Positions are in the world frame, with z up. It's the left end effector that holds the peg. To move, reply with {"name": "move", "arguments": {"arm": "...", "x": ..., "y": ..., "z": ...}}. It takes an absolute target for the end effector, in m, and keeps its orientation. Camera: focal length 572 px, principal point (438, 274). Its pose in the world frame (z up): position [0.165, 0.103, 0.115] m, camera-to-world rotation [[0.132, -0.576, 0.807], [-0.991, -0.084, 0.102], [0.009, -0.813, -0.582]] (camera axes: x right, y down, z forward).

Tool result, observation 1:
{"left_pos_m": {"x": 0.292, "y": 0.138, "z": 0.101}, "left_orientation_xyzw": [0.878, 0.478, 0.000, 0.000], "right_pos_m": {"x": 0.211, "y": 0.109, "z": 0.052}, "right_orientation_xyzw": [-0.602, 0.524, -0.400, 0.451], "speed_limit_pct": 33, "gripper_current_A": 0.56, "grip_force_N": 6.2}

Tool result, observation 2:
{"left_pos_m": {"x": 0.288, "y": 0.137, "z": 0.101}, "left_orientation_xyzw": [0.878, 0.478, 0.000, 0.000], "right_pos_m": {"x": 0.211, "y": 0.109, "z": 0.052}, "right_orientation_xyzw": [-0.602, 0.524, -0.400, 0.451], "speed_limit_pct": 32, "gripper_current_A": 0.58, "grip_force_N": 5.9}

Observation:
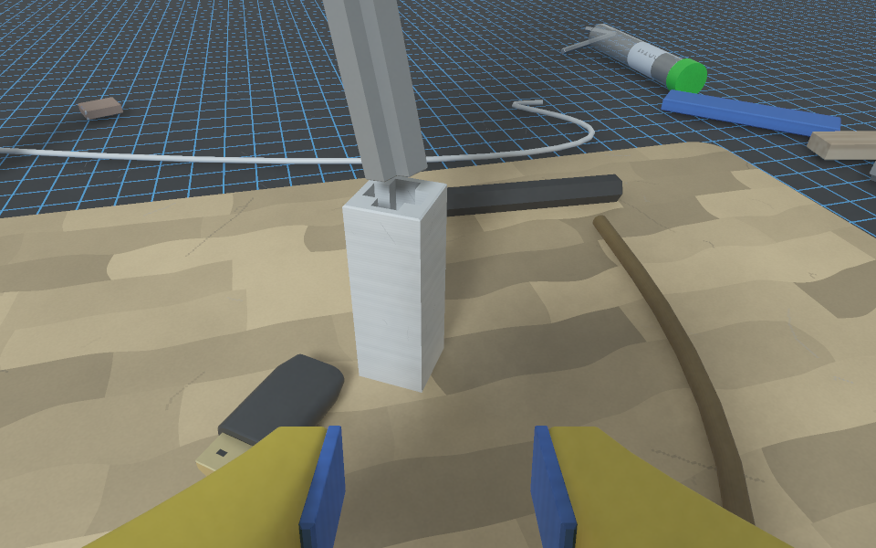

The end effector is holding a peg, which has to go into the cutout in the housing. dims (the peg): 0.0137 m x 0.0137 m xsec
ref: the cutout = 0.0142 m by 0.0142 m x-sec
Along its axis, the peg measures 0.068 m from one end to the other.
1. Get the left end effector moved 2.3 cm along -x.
{"name": "move", "arguments": {"arm": "left", "x": 0.265, "y": 0.137, "z": 0.101}}
